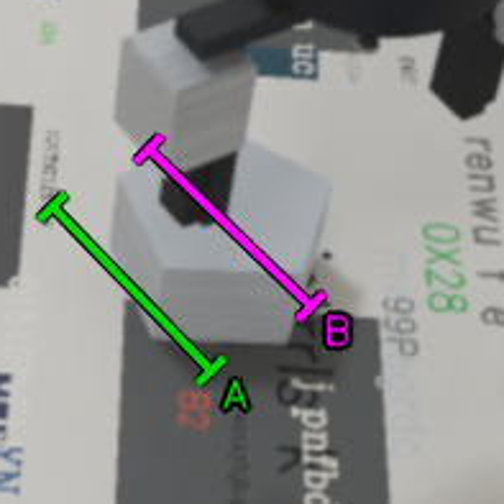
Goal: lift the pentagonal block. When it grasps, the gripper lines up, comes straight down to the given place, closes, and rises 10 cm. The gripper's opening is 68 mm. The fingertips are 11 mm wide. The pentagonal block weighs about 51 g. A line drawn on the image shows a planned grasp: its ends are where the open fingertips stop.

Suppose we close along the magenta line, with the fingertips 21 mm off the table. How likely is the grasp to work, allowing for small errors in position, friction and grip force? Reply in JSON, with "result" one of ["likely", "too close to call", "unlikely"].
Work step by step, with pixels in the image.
Open fingertips: [148, 148] and [311, 306]
Way in: clear.
The fingers overlap it by 6 mm from their tips.
Width at the pads: 53 mm
Once gripped, the pads press on it head-on.
Weight: about 51 g
Center of mass: [220, 239], 3 mm horizontally from the middle of where it's gripped
The pads can hold that.
Answer: {"result": "likely"}
